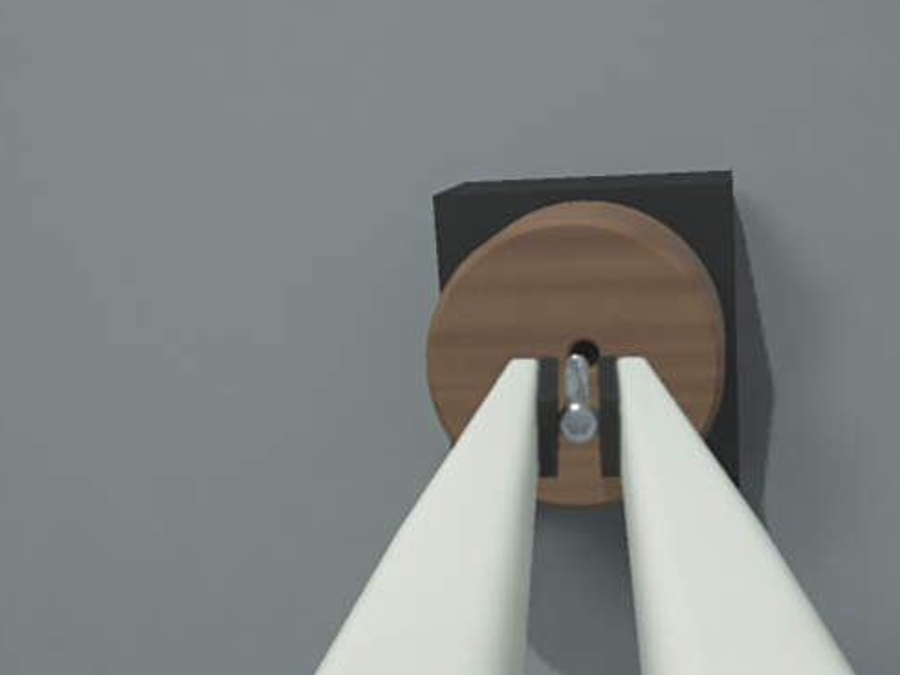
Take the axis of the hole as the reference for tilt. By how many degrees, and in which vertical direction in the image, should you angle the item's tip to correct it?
3° down

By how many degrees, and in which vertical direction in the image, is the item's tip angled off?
3° up

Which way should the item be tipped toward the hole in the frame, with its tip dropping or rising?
dropping

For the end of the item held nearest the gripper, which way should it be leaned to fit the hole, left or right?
left

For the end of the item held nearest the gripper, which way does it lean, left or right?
right
